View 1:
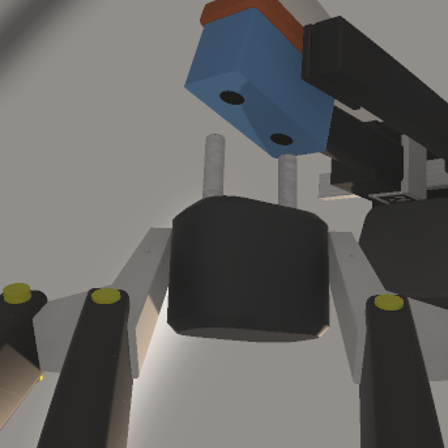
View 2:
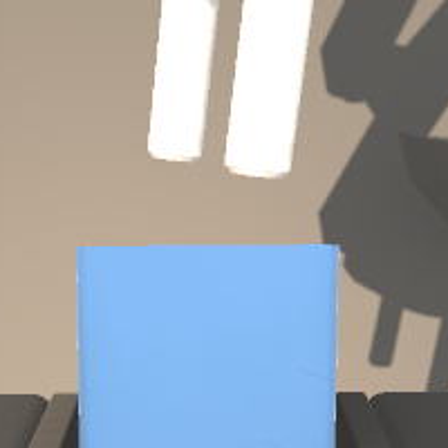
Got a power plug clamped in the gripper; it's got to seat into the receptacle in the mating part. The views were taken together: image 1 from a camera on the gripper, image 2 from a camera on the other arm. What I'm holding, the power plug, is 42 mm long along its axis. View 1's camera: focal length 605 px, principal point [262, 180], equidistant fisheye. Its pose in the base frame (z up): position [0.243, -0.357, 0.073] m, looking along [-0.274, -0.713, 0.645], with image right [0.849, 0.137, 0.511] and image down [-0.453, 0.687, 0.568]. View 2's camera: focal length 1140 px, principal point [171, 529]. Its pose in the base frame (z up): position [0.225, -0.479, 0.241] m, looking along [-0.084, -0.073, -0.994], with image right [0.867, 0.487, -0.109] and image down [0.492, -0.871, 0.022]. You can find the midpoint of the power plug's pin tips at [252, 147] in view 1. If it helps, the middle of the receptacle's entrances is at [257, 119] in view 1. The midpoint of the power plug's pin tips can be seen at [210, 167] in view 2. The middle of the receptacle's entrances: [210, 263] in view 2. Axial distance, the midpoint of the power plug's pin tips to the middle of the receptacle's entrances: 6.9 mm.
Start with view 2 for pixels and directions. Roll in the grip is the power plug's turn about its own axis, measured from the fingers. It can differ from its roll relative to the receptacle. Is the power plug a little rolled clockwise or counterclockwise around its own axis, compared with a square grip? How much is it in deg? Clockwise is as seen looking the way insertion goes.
Clockwise, 31°
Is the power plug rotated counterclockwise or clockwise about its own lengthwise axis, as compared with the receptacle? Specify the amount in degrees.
Counterclockwise, 20°
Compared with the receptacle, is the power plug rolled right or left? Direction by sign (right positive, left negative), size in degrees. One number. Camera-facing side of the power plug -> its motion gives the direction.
+20
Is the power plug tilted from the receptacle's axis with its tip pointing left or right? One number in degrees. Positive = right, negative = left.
-7
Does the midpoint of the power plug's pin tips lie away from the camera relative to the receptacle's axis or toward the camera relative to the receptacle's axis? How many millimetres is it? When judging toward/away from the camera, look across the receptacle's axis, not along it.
Toward, 0.6 mm
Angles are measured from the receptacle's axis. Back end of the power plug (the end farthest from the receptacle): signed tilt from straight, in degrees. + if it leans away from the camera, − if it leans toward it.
-9°
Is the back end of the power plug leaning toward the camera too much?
Yes
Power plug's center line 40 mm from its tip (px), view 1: [248, 325]
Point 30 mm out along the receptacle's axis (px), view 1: [227, 241]
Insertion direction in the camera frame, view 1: [0.21, -0.89, 0.40]
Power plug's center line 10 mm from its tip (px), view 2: [227, 20]
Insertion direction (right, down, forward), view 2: [0.00, 0.99, 0.17]
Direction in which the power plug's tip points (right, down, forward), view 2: [-0.11, 0.94, 0.33]
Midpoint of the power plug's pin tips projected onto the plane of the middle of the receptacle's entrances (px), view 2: [210, 262]
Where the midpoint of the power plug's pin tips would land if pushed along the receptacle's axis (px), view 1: [259, 120]
